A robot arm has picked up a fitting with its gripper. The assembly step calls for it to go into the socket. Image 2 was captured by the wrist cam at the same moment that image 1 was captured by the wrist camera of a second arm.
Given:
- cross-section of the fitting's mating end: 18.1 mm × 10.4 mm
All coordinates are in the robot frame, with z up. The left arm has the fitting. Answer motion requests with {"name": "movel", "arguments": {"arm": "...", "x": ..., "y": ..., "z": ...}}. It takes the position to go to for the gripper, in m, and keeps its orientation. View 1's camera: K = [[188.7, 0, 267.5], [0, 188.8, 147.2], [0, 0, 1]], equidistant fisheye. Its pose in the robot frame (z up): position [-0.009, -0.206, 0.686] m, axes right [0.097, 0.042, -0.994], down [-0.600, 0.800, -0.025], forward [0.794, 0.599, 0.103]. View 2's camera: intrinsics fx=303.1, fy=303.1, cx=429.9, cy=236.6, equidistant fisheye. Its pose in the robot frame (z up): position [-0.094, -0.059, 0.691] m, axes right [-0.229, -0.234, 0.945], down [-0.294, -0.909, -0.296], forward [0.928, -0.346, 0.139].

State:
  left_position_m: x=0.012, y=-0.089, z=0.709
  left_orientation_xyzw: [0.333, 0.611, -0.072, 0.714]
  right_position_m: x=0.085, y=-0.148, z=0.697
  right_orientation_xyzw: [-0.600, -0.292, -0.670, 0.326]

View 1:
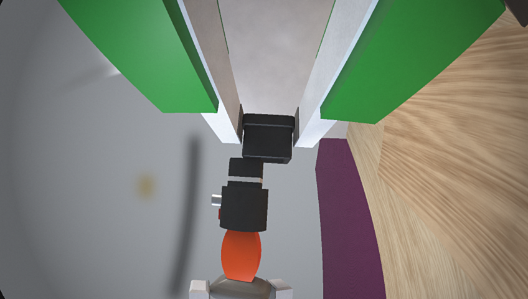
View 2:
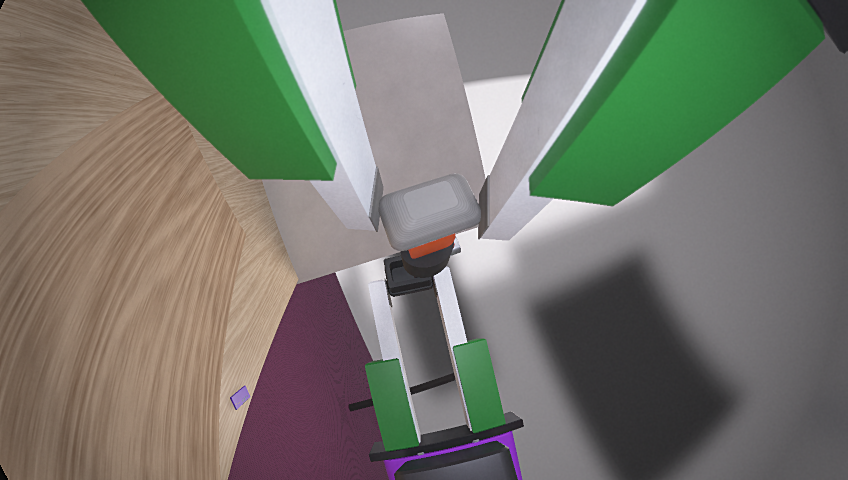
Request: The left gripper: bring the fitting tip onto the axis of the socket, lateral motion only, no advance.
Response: {"name": "movel", "arguments": {"arm": "left", "x": 0.013, "y": -0.088, "z": 0.698}}
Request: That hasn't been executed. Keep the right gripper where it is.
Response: {"name": "movel", "arguments": {"arm": "right", "x": 0.085, "y": -0.148, "z": 0.697}}
